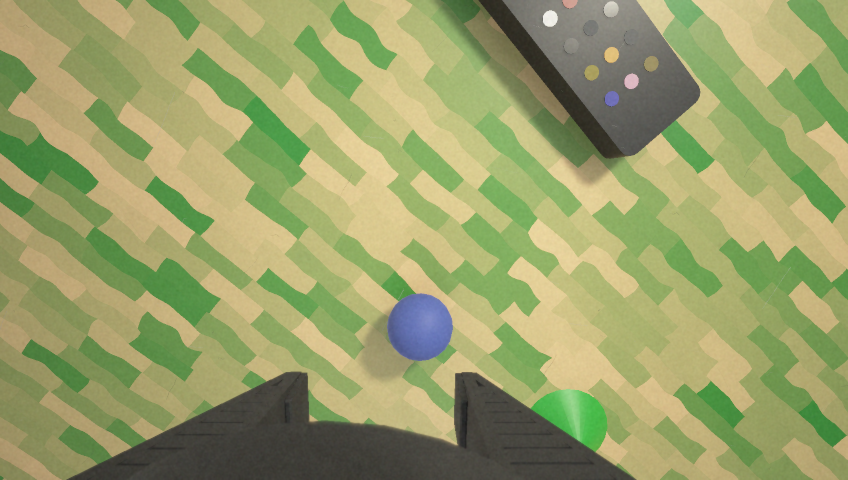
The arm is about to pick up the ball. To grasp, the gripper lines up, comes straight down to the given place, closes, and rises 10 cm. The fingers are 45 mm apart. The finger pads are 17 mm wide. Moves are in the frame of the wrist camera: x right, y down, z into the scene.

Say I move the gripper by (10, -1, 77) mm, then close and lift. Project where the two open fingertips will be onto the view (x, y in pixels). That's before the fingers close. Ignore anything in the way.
(375, 329) and (460, 330)

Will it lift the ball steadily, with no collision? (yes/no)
yes

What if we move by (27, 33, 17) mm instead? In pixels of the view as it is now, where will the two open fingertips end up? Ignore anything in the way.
(399, 467) and (523, 467)

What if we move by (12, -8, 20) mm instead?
(361, 350) and (483, 351)

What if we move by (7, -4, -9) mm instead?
(321, 396) and (480, 396)

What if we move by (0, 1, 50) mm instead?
(345, 349) and (444, 349)
